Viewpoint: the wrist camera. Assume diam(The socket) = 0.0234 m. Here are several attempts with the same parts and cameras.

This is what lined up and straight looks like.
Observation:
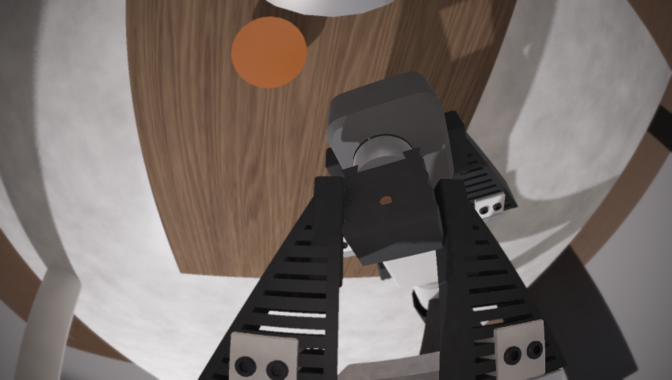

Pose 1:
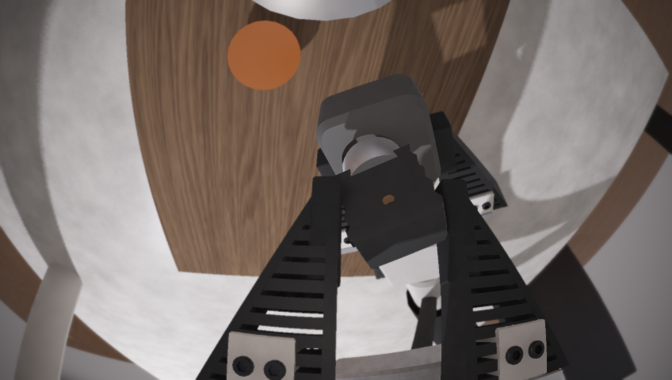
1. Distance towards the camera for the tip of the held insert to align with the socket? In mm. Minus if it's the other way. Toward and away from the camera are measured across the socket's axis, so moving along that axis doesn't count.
-2
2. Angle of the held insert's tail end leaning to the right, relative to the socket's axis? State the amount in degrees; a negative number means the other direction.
10.6
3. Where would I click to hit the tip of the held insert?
[372, 161]
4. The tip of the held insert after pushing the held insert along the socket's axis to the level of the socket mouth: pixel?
[371, 155]
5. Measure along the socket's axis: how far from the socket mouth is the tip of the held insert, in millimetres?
4 mm

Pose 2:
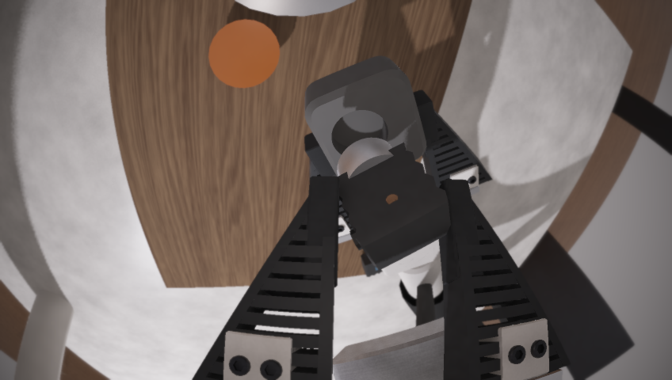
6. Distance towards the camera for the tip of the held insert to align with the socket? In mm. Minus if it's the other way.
4
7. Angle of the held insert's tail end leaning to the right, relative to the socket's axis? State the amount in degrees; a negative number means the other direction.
10.3
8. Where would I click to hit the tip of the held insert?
[365, 163]
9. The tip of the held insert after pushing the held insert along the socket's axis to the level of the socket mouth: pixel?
[359, 143]
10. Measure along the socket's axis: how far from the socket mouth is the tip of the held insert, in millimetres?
13 mm

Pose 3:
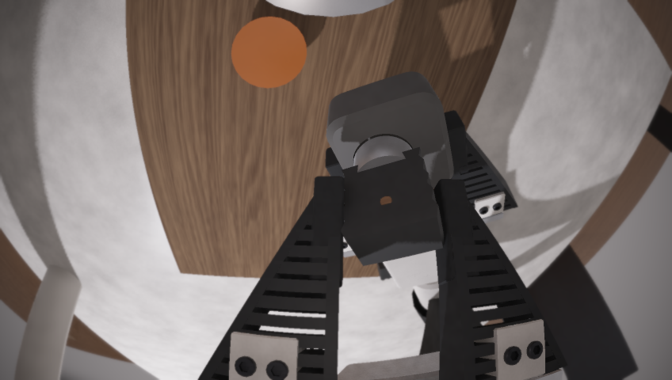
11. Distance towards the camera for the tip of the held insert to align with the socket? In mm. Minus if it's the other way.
0
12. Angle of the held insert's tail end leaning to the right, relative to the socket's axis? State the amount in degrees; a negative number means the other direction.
0.1
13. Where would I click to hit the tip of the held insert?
[384, 159]
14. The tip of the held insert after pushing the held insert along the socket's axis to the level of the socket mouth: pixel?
[384, 159]
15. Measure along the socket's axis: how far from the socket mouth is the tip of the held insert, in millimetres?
0 mm

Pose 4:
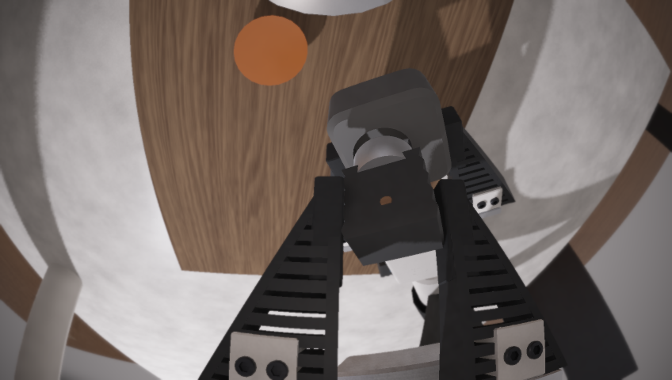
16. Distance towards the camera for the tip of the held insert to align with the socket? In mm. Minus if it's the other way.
0
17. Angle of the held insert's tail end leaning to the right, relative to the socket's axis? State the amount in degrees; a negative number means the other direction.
0.0
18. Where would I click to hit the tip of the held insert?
[384, 159]
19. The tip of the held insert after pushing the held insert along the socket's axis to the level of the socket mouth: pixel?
[383, 153]
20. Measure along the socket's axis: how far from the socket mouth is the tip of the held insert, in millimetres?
4 mm

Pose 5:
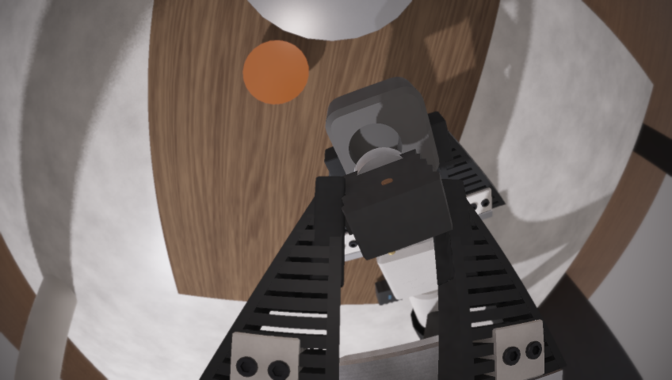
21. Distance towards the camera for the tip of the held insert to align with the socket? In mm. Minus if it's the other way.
4
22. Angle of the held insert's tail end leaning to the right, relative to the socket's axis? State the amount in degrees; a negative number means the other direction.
3.7
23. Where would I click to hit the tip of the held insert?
[382, 175]
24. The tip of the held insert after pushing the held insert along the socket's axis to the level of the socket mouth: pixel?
[378, 155]
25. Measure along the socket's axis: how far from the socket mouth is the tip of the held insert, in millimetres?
17 mm
